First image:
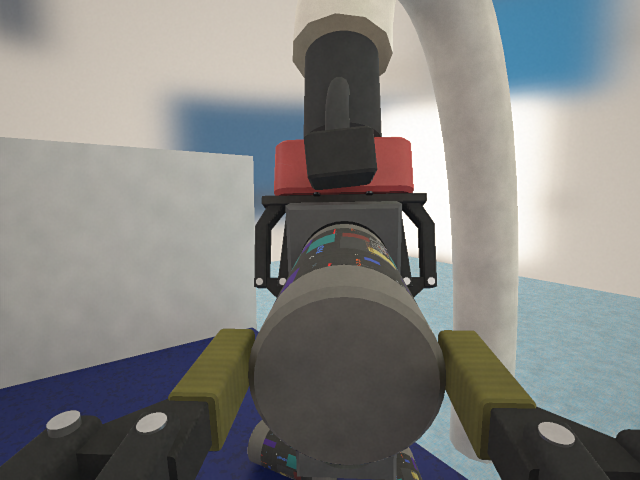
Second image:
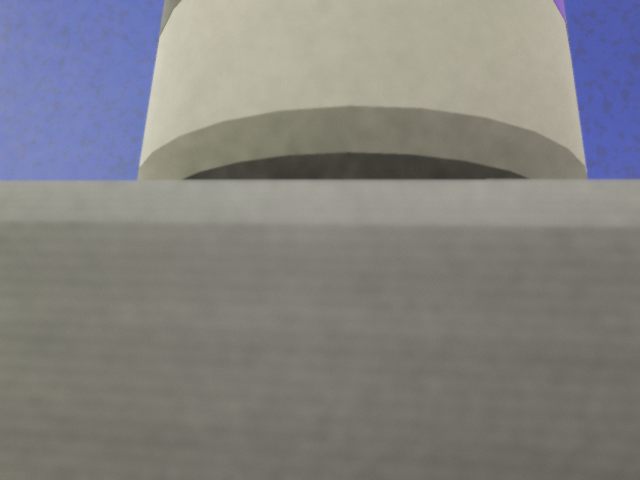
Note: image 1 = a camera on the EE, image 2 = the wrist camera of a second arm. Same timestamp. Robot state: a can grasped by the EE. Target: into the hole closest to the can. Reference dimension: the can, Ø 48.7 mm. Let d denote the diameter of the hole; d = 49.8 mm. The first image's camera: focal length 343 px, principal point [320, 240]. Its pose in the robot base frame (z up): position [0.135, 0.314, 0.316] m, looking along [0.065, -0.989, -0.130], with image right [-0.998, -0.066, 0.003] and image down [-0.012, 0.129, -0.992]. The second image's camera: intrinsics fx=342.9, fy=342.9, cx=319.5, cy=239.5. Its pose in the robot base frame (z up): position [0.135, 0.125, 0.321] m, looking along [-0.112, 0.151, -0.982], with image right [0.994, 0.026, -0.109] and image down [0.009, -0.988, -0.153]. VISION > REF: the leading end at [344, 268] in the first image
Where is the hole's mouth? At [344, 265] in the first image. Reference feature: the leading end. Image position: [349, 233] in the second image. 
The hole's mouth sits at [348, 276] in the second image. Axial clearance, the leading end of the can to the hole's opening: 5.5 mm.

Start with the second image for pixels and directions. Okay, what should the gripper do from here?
It's lined up and straight, so guide it straight in.
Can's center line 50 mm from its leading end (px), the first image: [344, 302]
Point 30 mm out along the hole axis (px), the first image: [344, 282]
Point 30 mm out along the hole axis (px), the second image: [351, 65]
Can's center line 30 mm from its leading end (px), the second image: [352, 33]
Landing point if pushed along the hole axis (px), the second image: [348, 276]
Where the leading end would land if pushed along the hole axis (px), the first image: [344, 265]
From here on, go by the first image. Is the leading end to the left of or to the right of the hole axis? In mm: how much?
0.0 mm
